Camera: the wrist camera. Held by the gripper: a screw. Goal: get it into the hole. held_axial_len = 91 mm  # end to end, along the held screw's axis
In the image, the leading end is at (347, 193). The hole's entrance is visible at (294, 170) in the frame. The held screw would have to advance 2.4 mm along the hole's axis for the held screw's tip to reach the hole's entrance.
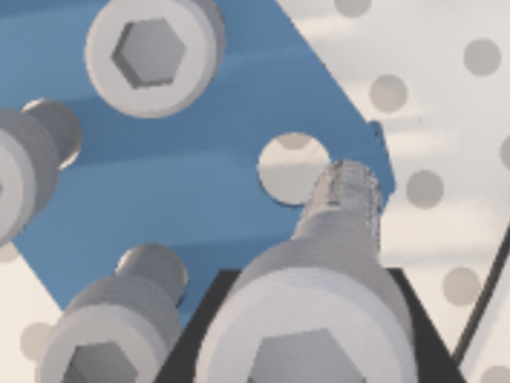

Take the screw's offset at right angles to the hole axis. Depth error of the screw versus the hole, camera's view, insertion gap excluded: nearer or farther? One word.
farther
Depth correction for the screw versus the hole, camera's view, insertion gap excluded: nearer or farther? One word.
nearer
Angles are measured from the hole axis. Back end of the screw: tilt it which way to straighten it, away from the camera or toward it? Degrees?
Away from the camera, 6°
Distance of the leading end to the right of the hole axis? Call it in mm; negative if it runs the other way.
12.8
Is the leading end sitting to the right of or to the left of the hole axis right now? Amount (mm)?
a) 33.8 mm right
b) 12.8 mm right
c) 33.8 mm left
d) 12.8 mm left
b
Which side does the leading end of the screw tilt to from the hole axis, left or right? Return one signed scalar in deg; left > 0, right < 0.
-4
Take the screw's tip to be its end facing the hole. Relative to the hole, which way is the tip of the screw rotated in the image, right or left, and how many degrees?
Right, 4 degrees
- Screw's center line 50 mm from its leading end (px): (331, 266)
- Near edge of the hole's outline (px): (296, 133)
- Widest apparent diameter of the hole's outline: 75 px
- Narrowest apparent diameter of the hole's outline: 73 px
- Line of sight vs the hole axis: 18 degrees
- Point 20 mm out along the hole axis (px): (289, 202)
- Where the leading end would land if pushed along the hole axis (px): (347, 189)
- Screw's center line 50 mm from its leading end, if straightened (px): (353, 304)
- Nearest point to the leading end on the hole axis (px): (293, 173)
